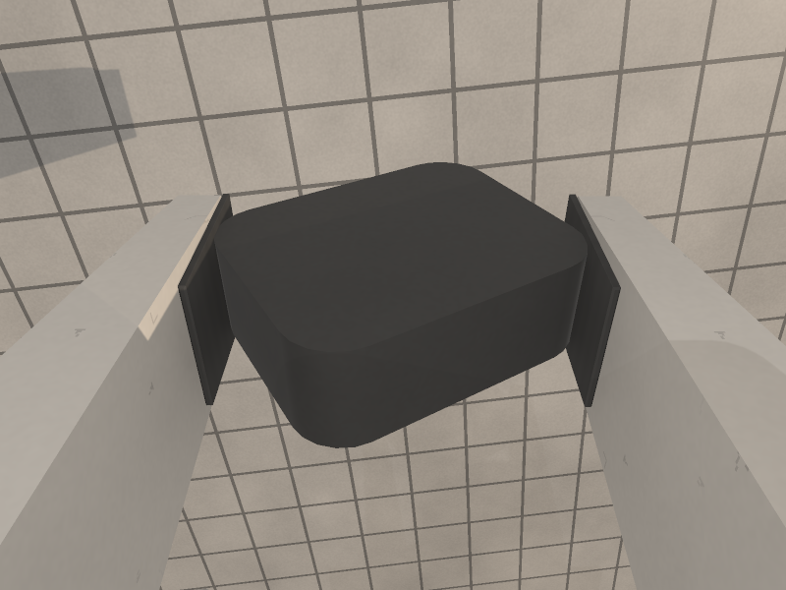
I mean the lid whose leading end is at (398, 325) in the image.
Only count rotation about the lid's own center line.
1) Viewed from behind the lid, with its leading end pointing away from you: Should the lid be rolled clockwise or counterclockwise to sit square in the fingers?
clockwise
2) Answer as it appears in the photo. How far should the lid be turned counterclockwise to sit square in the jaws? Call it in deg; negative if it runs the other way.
-31.8
